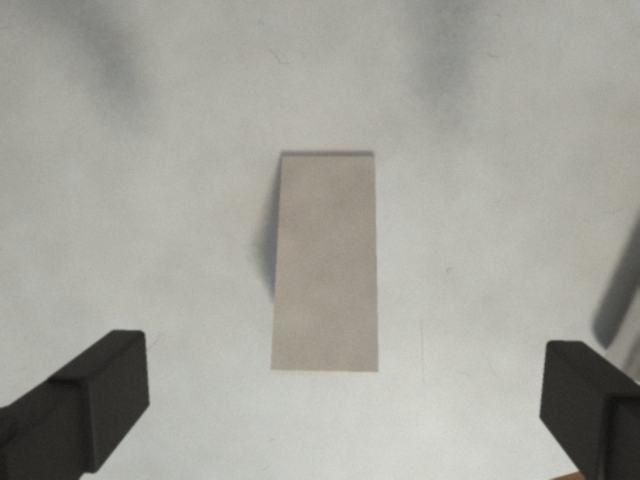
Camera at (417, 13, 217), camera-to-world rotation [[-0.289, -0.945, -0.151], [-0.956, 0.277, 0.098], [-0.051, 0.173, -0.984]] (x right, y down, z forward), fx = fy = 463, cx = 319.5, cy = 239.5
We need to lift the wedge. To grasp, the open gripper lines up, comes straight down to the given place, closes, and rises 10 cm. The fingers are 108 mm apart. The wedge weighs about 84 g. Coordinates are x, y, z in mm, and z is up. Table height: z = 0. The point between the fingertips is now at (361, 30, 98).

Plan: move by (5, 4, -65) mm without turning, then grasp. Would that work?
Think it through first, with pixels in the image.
Open fingertips: (200, 292) and (463, 297)
Their height above the table: 33 mm
Way in: clear.
The fingers overlap it by 6 mm from their tips.
Width at the pads: 42 mm
Once gripped, the pads press on it head-on.
Weight: about 84 g
Center of mass: (327, 280), 6 mm horizontally from the middle of where it's gripped
The pads can hold that.
Answer: Yes.

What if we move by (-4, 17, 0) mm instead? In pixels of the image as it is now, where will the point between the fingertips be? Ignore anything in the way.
(286, 401)

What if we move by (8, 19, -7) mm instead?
(269, 353)

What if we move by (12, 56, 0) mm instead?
(139, 386)

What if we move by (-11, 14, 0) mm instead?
(303, 421)

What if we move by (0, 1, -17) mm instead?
(338, 350)

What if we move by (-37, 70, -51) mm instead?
(203, 440)

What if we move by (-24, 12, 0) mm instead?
(322, 459)

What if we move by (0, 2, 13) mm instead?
(334, 401)
